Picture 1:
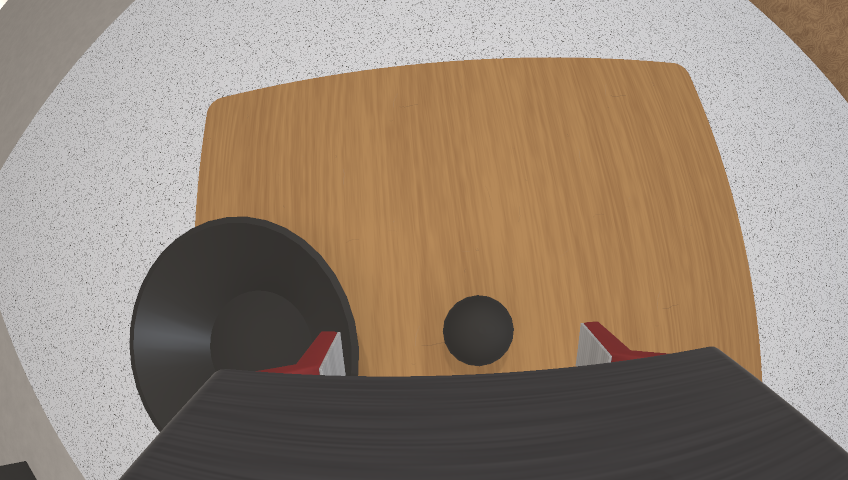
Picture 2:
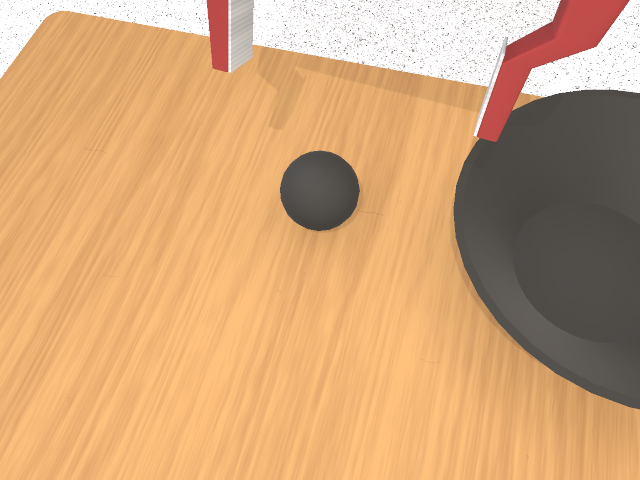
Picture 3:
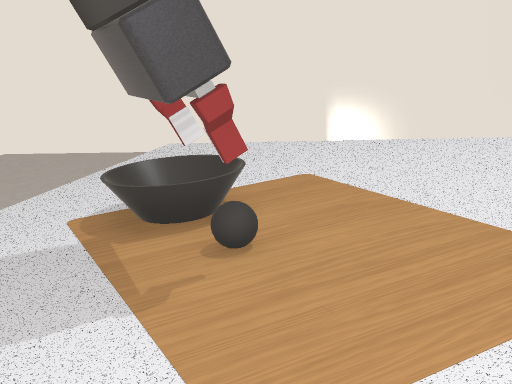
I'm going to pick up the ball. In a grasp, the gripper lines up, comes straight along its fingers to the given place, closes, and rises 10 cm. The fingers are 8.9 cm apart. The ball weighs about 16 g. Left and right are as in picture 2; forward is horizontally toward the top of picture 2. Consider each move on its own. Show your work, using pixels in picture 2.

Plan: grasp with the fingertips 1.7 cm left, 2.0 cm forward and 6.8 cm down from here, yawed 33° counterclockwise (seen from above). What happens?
Open fingertips: (227, 177) and (400, 141)
Their height above the table: 1.1 cm
Way in: clear.
The fingers overlap it by 0.7 cm from their tips.
They only catch its edge, so the first finger pushes it aside.
Answer: A finger catches its edge, and pushes it aside.

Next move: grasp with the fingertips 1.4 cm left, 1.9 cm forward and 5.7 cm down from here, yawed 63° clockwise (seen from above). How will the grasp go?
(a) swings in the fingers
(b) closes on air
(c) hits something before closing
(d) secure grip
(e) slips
Open fingertips: (310, 79) and (330, 230)
Their height above the table: 2.2 cm
Way in: clear.
The fingers overlap it by 1.4 cm from their tips.
Width at the pads: 3.4 cm
Once gripped, the pads press on it about 20° from head-on.
Weight: about 16 g
Center of mass: (319, 191)
The pads can hold that.
Answer: d

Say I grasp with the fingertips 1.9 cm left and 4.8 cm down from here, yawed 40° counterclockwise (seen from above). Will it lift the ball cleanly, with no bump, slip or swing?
Open fingertips: (212, 201) and (399, 142)
Their height above the table: 3.1 cm
Way in: clear.
The fingers overlap it by 0.6 cm from their tips.
They meet a corner or a slope.
That's too steep for friction to hold.
Answer: No.

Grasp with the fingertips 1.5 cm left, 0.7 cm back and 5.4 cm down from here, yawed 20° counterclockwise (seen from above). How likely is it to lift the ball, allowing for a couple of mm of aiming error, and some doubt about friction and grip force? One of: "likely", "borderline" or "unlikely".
Open fingertips: (221, 191) and (418, 189)
Their height above the table: 2.5 cm
Way in: clear.
The fingers overlap it by 1.4 cm from their tips.
Width at the pads: 3.5 cm
Once gripped, the pads press on it about 10° from head-on.
Weight: about 16 g
Center of mass: (319, 191)
The pads can hold that.
Answer: likely

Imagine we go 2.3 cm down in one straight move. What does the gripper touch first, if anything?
Path of the gripper's tip: (353, 93) to (352, 133)
Height above the table: 7.9 cm to 5.6 cm
Nothing is in the way.
Answer: Nothing

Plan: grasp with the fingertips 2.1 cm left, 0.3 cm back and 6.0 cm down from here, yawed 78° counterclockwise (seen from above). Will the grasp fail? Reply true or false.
Open fingertips: (249, 265) and (354, 125)
Their height above the table: 1.9 cm
Way in: clear.
The fingers overlap it by 1.5 cm from their tips.
Width at the pads: 3.5 cm
Once gripped, the pads press on it about 10° from head-on.
Weight: about 16 g
Center of mass: (319, 191)
The pads can hold that.
Answer: false

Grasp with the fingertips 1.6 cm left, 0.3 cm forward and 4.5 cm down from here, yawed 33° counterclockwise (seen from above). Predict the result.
Open fingertips: (215, 182) and (410, 141)
Their height above the table: 3.4 cm
Way in: clear.
The fingers overlap it by 0.2 cm from their tips.
They meet a corner or a slope.
That's too steep for friction to hold.
Answer: It slips out as the fingers close.

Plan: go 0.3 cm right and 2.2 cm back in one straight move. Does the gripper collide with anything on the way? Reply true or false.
Path of the gripper's tip: (353, 93) to (364, 143)
Height above the table: 7.9 cm to 7.9 cm
Nothing is in the way.
Answer: false
